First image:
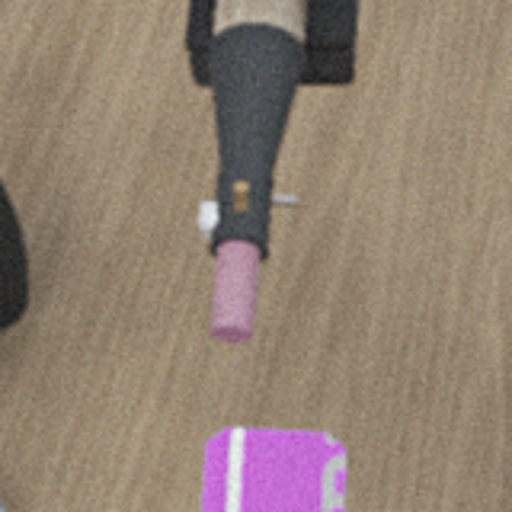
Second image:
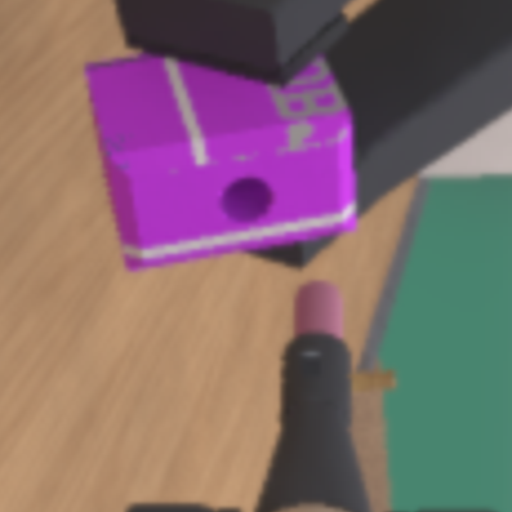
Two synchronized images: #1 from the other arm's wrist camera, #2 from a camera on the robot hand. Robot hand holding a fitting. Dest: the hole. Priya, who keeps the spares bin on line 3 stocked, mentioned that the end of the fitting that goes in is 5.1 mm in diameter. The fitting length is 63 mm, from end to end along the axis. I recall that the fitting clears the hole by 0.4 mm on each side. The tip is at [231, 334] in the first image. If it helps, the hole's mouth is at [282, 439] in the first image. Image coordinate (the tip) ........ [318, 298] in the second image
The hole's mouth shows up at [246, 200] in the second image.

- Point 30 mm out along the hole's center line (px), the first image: [295, 196]

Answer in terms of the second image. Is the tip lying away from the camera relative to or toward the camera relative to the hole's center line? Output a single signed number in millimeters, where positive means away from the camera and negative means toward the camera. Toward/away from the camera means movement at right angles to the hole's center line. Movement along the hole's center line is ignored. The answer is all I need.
+7.4

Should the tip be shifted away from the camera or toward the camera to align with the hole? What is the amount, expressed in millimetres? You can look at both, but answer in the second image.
Toward, 7.4 mm
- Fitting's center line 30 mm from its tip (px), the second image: [314, 483]
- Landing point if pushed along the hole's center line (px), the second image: [295, 241]
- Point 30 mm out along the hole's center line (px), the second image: [306, 360]
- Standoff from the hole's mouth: 11.6 mm
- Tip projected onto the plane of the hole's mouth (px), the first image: [225, 433]
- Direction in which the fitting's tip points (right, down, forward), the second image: [0.04, -0.67, 0.75]

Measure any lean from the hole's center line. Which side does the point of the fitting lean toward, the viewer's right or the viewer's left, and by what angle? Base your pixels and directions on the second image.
The viewer's right, 13°

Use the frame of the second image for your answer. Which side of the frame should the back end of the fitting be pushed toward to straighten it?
Right
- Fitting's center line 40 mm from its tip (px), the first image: [257, 49]

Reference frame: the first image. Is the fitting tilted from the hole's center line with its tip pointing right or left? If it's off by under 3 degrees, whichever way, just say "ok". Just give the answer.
ok

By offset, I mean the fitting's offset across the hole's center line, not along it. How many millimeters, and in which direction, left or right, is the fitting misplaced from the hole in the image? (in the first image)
6.7 mm, left
